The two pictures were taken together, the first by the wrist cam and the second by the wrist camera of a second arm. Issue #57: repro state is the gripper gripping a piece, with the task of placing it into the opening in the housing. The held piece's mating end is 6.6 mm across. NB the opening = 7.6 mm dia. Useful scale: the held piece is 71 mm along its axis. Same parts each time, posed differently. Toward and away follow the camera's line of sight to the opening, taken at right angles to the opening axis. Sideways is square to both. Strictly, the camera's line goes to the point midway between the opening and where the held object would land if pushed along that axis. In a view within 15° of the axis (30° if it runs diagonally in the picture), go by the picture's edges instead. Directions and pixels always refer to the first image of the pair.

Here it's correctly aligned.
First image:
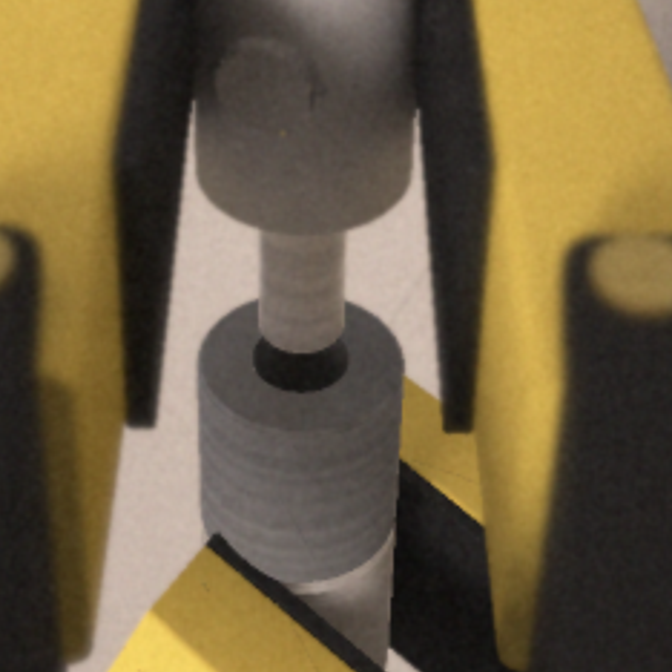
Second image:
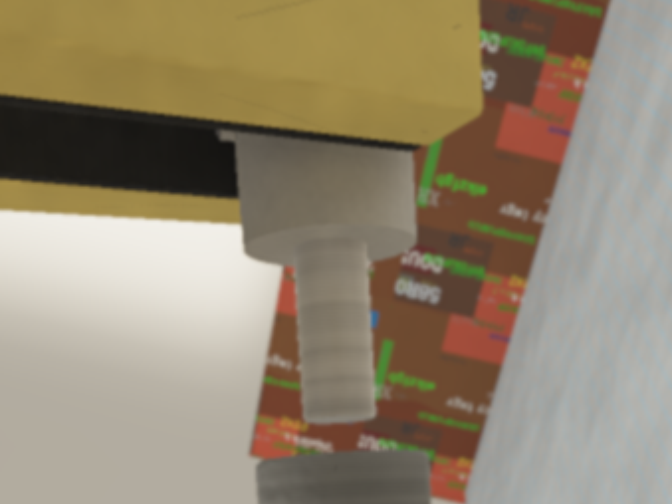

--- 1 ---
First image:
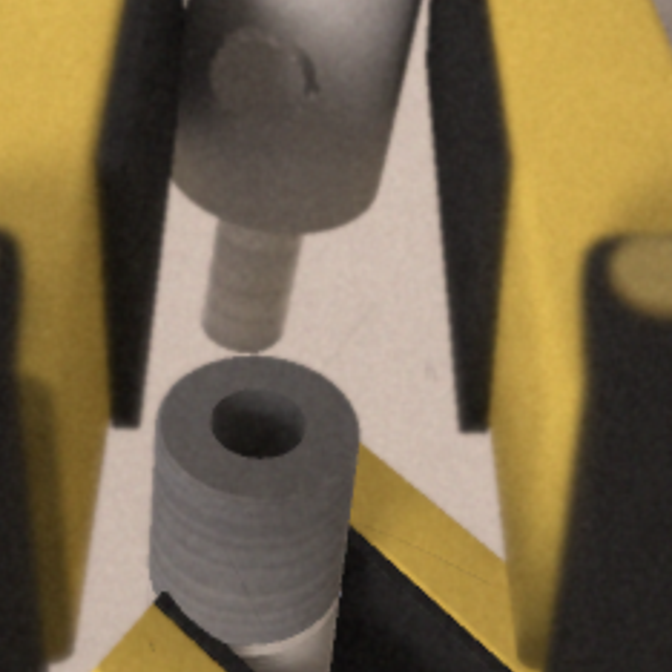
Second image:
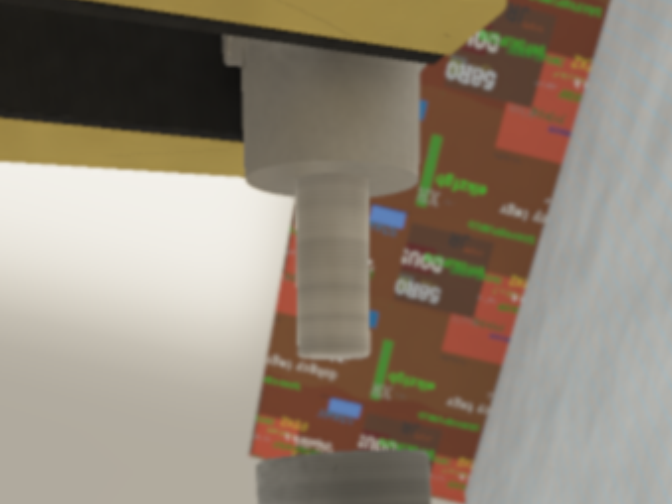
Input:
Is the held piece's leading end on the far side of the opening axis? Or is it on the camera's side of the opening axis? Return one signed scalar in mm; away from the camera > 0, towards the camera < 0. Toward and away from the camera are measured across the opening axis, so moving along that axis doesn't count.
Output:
0.7
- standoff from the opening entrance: 9.3 mm

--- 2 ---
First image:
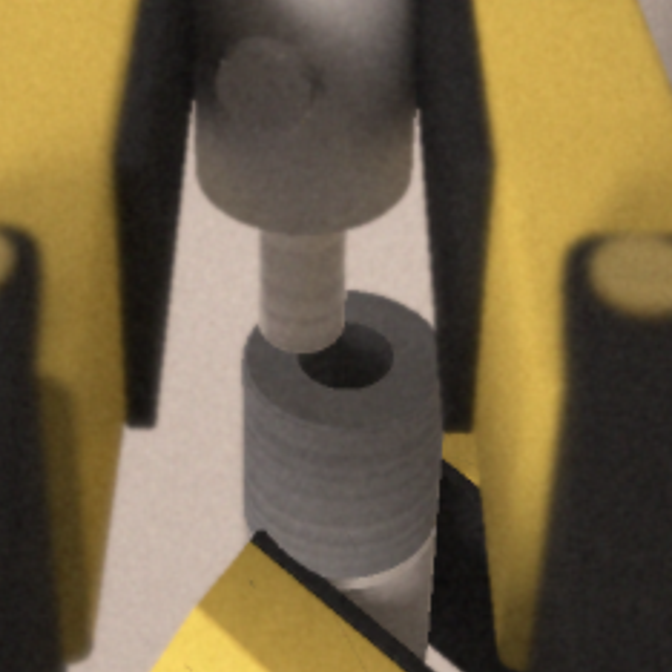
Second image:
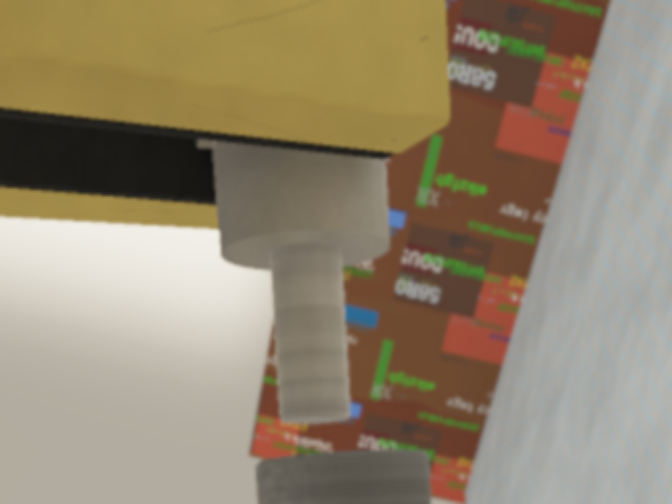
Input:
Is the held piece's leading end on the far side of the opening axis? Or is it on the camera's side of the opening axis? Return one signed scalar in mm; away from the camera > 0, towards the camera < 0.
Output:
-0.8
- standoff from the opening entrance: 3.8 mm

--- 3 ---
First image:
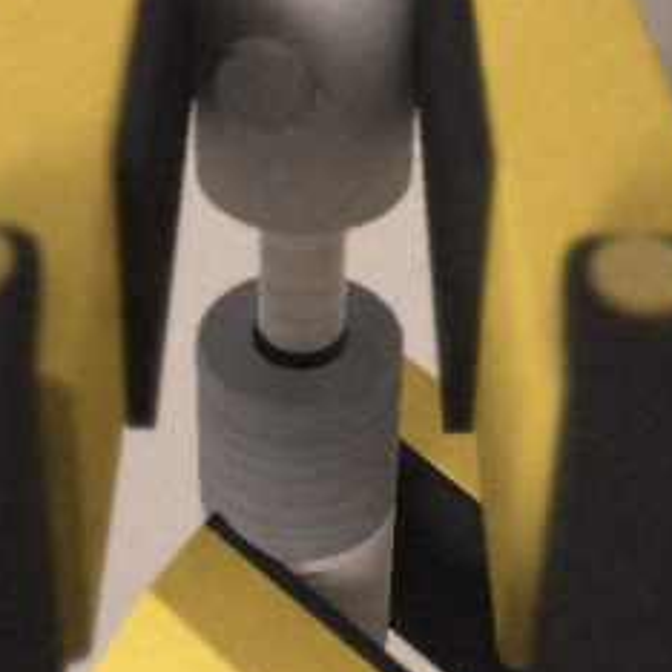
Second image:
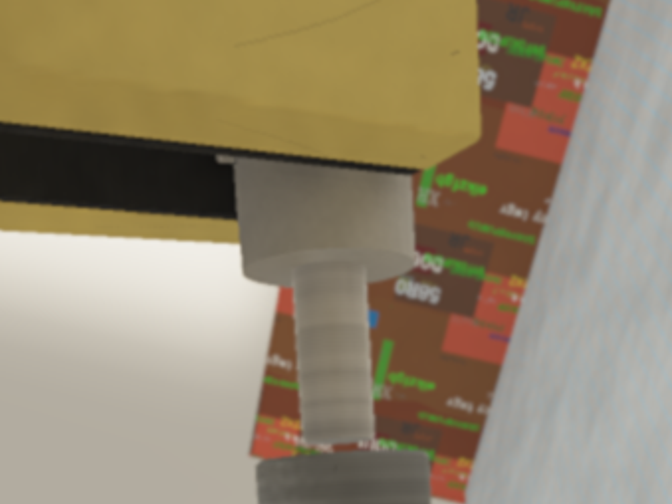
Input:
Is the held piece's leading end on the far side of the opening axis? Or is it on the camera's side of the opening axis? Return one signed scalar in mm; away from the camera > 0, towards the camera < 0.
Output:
-0.3
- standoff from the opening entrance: 1.5 mm

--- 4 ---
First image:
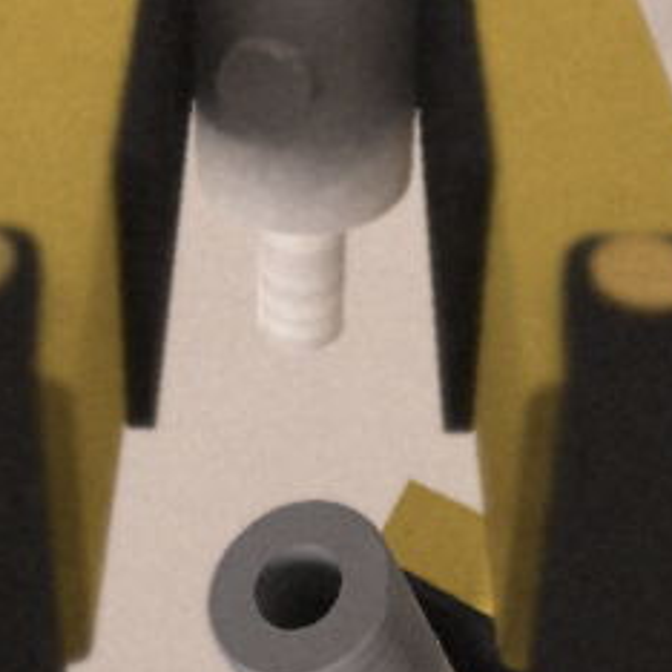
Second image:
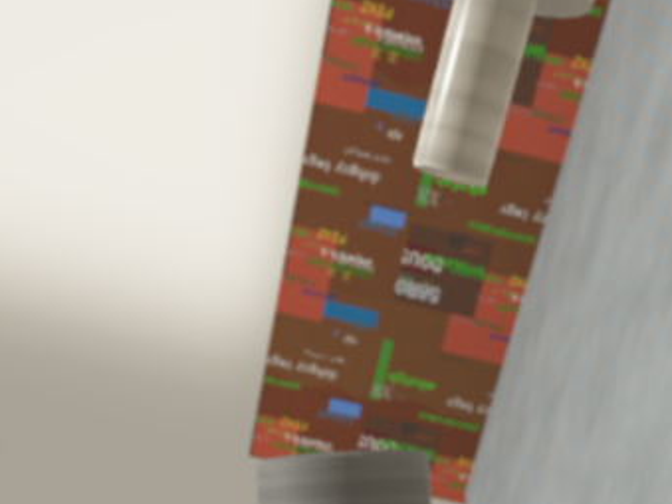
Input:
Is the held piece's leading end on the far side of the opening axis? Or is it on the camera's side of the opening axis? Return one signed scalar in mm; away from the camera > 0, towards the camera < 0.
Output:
4.3
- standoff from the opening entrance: 23.1 mm
